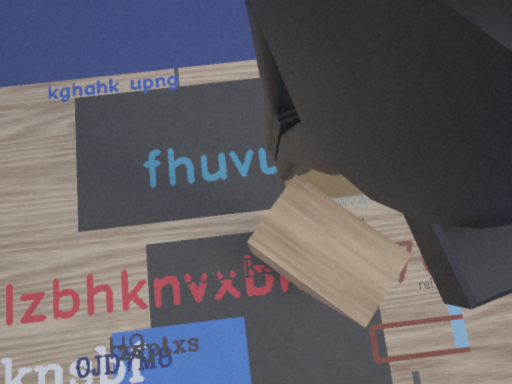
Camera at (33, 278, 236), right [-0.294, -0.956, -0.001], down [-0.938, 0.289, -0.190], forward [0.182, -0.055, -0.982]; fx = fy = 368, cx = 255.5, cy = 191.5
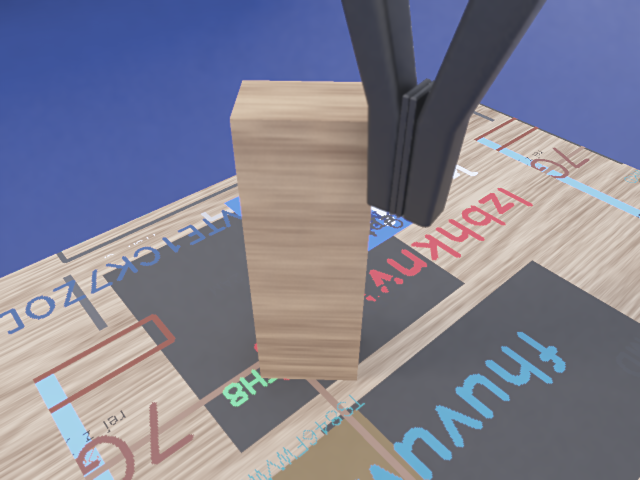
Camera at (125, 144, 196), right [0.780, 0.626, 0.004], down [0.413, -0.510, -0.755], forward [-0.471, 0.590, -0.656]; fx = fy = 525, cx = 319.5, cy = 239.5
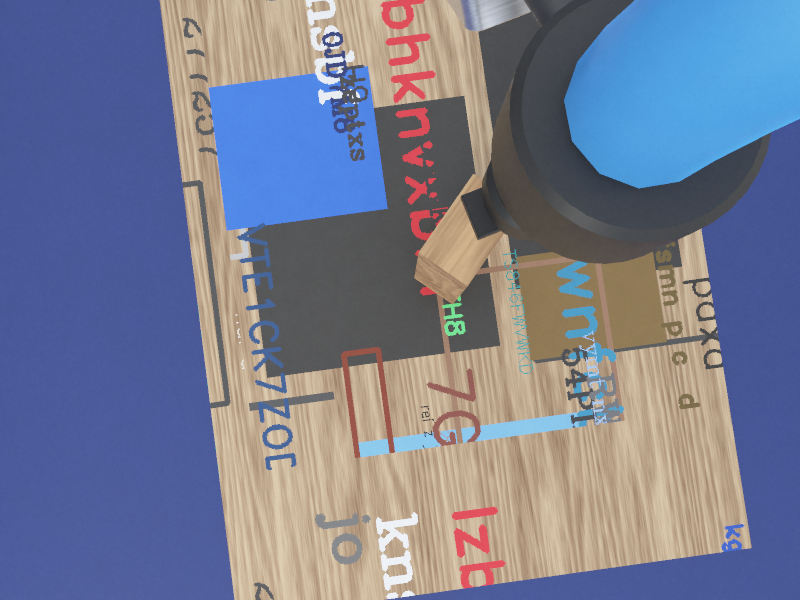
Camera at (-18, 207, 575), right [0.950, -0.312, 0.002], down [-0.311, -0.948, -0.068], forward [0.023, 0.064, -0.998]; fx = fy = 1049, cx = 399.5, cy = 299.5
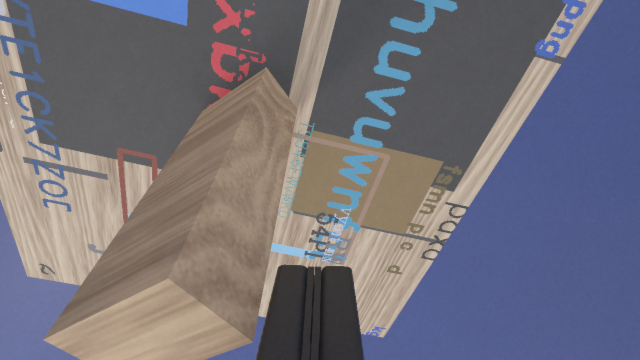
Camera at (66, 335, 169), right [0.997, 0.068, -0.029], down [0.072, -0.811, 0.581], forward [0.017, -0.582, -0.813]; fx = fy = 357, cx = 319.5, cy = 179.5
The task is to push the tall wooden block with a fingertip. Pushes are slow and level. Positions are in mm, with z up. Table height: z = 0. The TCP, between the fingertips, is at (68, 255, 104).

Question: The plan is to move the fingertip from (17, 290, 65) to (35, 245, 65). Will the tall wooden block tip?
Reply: Yes.
